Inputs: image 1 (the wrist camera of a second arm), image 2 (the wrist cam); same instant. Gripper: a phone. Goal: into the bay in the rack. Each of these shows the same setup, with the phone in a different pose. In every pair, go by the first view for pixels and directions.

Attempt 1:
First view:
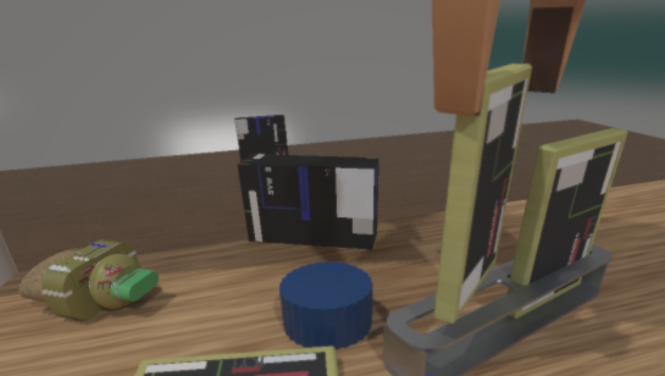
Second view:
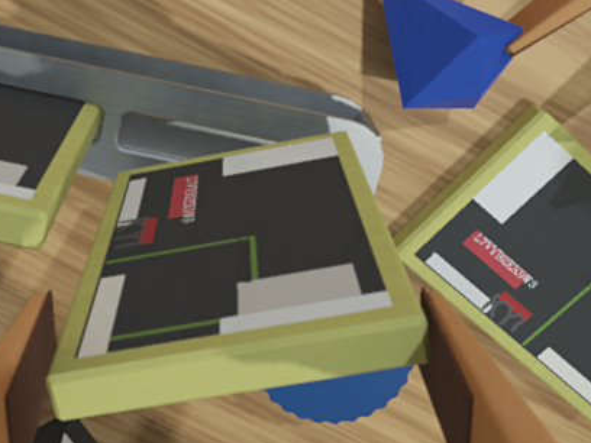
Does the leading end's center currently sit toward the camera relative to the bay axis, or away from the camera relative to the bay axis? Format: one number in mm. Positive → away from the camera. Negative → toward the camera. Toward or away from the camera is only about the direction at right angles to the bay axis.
0.0
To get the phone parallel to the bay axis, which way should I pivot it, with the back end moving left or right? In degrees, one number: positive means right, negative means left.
0
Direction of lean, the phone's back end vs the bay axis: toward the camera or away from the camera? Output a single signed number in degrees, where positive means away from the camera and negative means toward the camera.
0
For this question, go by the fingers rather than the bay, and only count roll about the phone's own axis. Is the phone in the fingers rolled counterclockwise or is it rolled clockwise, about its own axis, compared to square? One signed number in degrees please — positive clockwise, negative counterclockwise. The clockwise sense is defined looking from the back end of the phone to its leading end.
-10
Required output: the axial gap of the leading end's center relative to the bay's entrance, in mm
9.7 mm

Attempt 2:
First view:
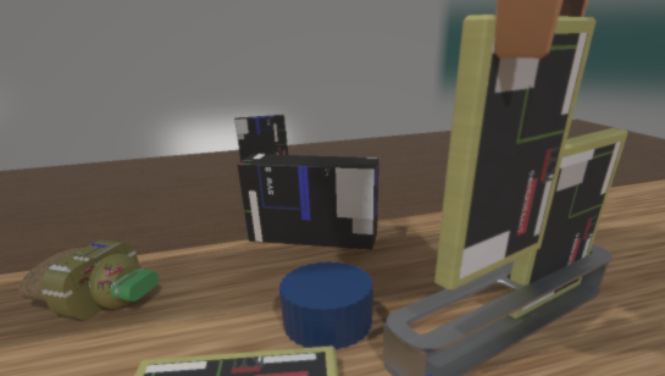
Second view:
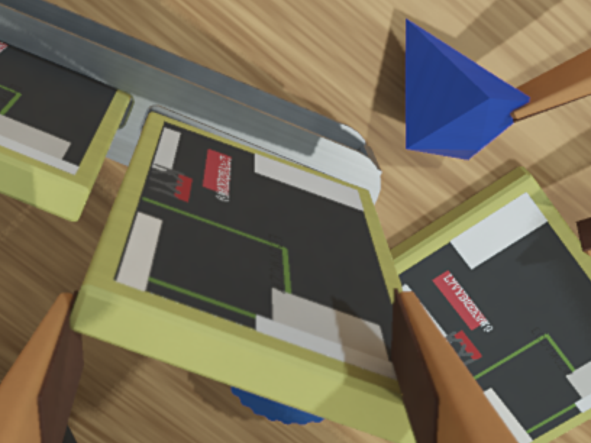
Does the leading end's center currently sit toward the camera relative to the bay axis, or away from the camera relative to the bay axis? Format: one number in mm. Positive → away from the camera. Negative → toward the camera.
-4.8
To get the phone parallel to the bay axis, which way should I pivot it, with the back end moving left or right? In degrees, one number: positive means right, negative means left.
0
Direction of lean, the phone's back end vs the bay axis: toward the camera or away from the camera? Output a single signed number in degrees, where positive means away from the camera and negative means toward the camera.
+1
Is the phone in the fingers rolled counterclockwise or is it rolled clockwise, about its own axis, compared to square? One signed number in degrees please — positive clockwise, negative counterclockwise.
+21
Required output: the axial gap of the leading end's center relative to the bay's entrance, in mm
26.3 mm

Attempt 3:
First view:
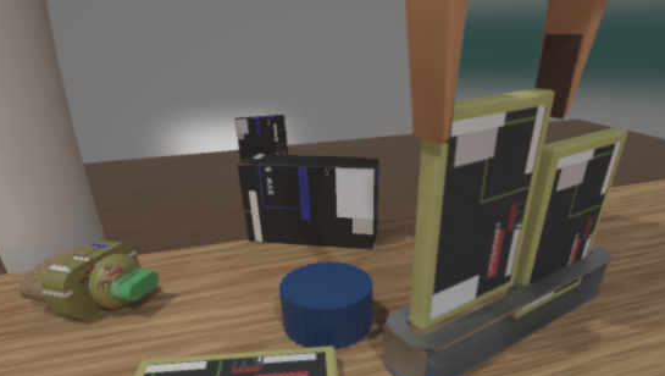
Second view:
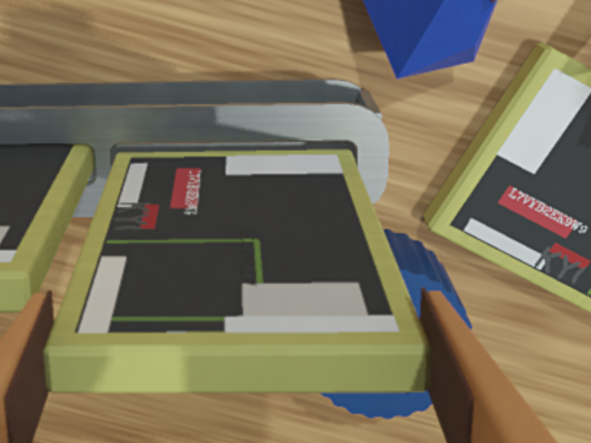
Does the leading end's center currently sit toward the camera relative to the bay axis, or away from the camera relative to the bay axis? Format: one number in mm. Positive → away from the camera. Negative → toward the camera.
+0.3
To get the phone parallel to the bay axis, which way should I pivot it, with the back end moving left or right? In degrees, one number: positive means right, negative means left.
0
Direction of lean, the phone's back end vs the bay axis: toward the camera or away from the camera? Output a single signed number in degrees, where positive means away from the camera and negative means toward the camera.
0
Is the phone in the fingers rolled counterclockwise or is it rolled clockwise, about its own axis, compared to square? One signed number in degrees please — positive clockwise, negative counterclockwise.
0
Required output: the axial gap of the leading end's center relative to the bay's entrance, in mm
0.4 mm

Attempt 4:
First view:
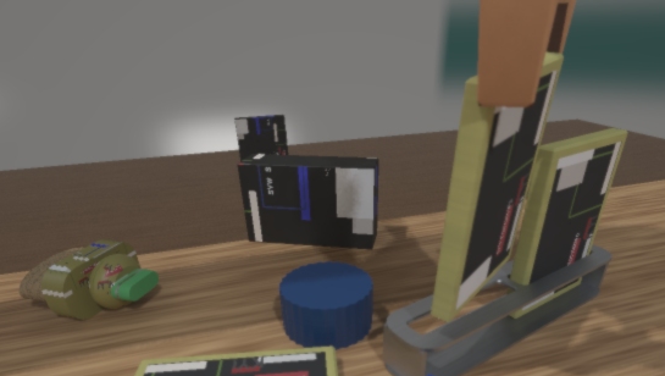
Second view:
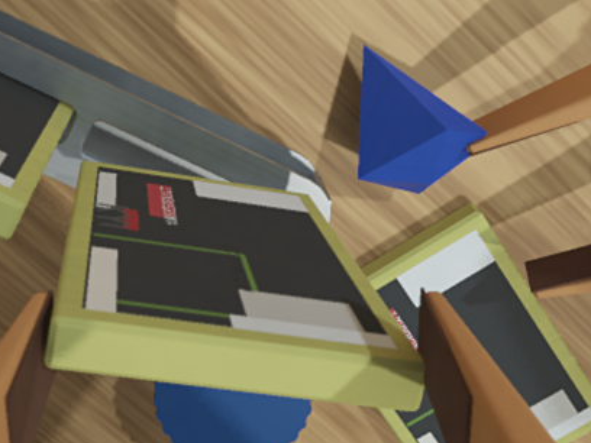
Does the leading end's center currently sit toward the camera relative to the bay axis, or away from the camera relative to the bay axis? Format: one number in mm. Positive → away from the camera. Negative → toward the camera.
-1.7
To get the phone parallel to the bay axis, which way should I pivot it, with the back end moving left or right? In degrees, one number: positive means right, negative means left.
-2
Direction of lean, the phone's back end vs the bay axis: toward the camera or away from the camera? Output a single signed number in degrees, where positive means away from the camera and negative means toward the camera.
-5
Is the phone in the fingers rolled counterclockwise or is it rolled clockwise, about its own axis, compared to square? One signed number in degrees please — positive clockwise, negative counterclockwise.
+12
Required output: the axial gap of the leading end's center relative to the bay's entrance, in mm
12.8 mm

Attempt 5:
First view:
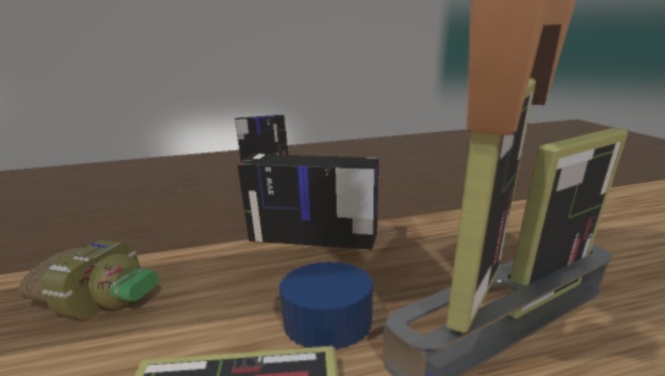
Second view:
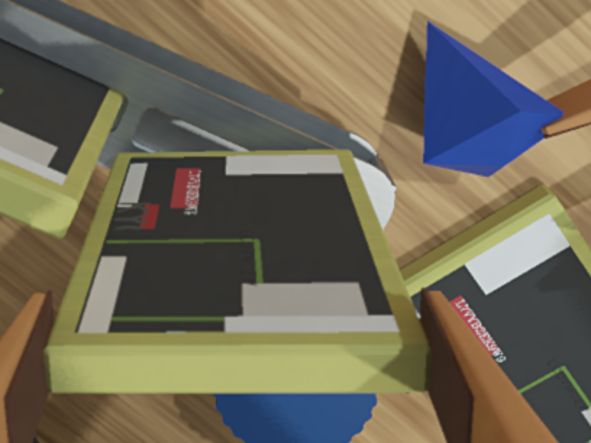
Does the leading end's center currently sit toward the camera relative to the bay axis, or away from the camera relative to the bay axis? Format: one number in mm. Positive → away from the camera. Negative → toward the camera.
+3.3
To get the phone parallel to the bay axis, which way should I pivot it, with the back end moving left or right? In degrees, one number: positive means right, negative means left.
0
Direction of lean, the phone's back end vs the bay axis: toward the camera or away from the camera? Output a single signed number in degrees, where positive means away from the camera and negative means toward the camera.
0
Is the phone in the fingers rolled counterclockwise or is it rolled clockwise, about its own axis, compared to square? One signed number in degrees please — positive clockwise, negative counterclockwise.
0
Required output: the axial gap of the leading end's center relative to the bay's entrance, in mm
3.8 mm
